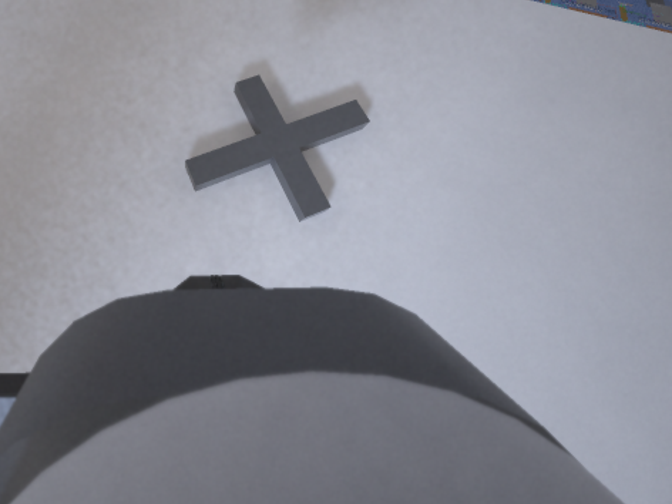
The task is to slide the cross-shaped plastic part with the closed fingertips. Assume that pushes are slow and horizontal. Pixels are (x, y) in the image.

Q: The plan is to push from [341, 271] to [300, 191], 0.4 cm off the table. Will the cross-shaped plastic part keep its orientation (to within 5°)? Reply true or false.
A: true
